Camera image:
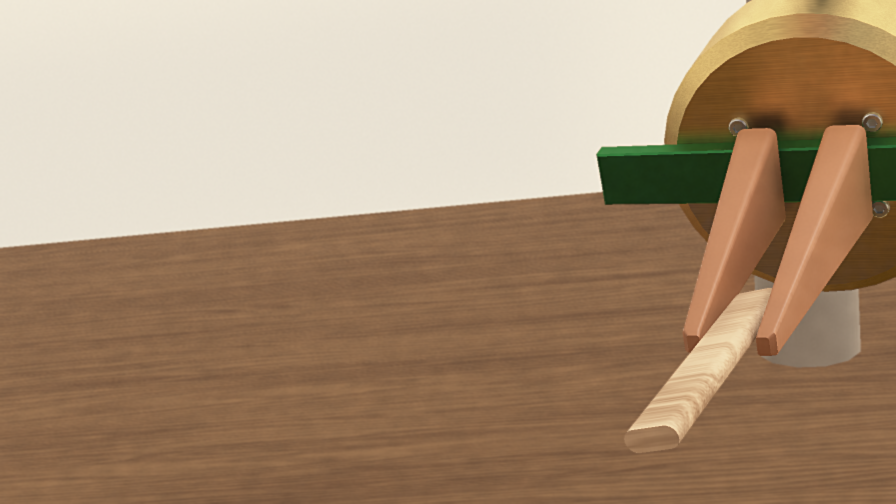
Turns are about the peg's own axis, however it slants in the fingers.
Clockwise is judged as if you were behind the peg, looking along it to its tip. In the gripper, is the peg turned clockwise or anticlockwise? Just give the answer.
clockwise
